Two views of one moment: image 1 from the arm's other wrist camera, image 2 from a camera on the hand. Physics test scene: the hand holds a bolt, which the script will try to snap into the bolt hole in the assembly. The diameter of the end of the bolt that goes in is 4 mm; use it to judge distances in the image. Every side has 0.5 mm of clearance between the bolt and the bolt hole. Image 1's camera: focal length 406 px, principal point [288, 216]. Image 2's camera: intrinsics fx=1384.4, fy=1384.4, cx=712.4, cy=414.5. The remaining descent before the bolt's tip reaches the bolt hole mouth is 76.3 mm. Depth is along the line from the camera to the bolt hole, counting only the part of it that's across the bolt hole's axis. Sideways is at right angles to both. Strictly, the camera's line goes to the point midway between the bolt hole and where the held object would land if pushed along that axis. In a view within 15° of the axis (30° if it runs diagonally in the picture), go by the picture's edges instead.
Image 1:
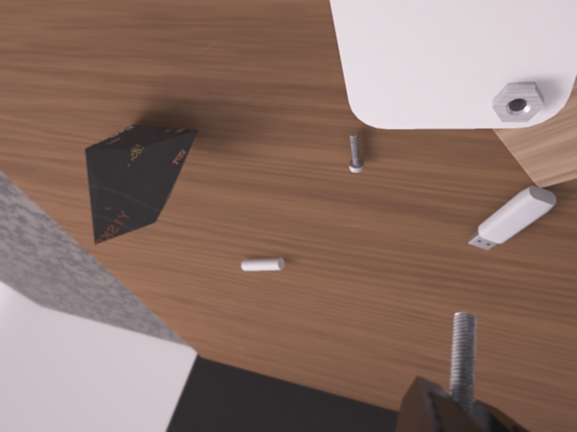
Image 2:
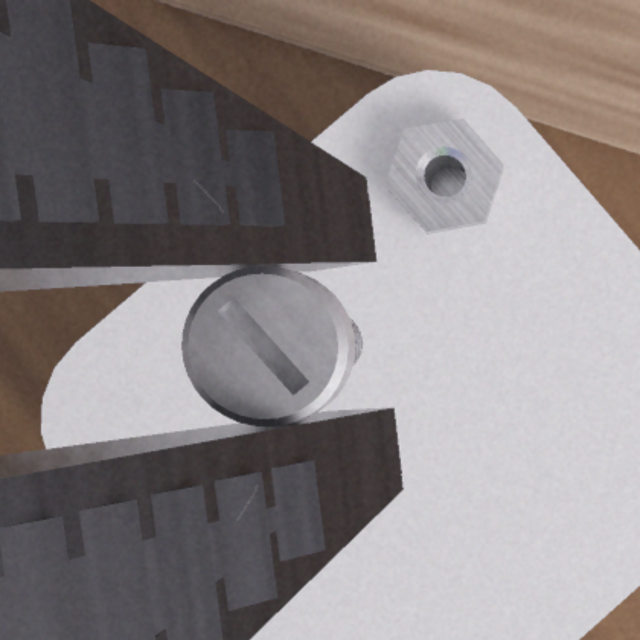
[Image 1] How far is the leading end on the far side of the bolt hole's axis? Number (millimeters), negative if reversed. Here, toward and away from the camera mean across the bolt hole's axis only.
-15.7

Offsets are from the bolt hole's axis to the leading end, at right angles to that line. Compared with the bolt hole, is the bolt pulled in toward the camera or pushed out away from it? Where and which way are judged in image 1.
Pulled in

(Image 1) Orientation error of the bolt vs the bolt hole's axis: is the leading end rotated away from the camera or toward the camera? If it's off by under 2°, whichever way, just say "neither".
neither
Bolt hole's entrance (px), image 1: [517, 107]
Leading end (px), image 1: [465, 316]
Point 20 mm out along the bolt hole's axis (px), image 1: [519, 154]
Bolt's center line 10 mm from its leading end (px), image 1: [462, 369]
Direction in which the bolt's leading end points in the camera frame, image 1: [0.27, -0.81, 0.52]
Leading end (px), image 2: [332, 343]
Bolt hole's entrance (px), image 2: [444, 175]
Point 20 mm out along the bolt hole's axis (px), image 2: [434, 155]
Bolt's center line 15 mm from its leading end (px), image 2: [293, 345]
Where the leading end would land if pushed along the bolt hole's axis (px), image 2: [419, 333]
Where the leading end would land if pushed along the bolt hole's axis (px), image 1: [479, 67]
